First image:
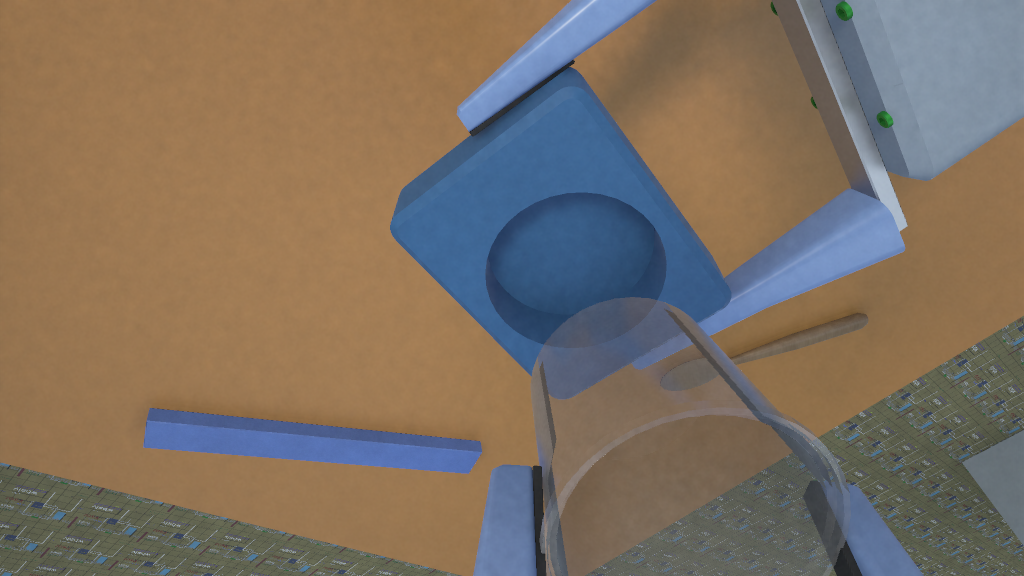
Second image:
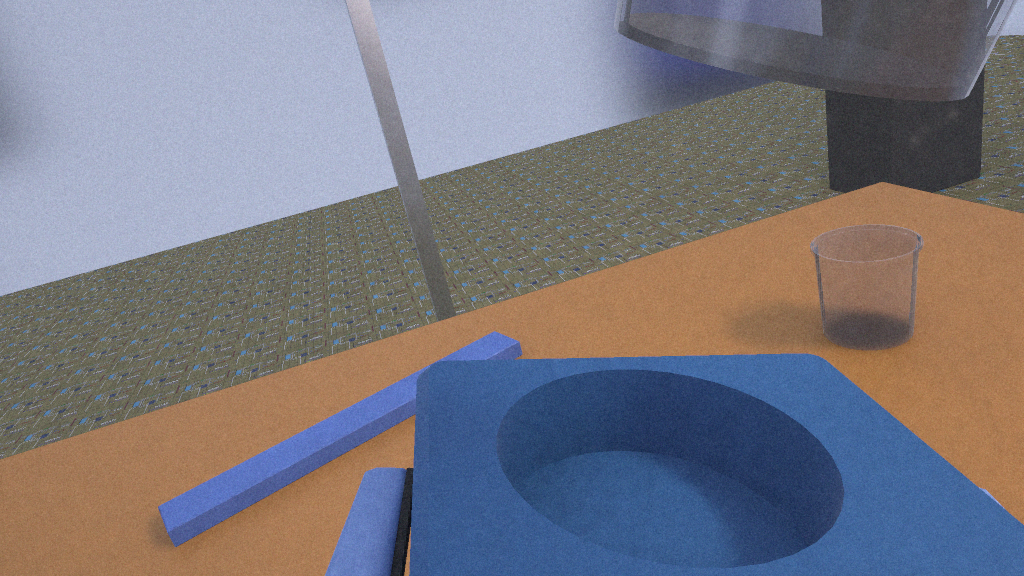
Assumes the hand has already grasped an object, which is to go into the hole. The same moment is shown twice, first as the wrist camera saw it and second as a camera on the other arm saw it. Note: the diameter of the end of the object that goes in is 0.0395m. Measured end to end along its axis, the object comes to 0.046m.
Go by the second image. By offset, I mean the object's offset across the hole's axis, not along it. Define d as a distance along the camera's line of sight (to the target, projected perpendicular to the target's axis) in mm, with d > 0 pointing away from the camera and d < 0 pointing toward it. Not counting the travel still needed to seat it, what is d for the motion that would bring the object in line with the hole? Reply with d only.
6
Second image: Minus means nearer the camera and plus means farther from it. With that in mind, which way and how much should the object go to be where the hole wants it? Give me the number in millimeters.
+6 mm
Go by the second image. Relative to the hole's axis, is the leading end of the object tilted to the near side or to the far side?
far side
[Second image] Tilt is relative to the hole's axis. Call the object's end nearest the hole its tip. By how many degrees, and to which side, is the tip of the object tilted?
8.2° to the left
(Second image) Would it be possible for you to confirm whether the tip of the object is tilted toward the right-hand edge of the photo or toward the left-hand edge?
It is tilted toward the left-hand edge.
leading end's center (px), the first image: [623, 383]
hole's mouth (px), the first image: [575, 275]
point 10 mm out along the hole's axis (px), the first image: [579, 294]
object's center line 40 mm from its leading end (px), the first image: [683, 513]
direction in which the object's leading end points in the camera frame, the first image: [-0.09, -0.38, 0.92]
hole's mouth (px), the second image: [662, 446]
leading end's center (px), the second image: [780, 53]
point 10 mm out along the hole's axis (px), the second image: [669, 390]
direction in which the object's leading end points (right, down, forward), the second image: [-0.13, 0.87, 0.48]
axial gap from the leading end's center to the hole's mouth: 59 mm
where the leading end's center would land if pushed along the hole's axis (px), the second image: [712, 479]
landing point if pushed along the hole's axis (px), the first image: [592, 247]
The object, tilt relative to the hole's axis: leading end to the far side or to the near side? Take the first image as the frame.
far side
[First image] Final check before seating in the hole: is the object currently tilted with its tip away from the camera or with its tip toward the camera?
It is tilted with its tip 8.4° away from the camera.
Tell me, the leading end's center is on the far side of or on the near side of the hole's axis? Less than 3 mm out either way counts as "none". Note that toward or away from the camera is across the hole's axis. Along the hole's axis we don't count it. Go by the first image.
near side
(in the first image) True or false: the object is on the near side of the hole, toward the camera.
True
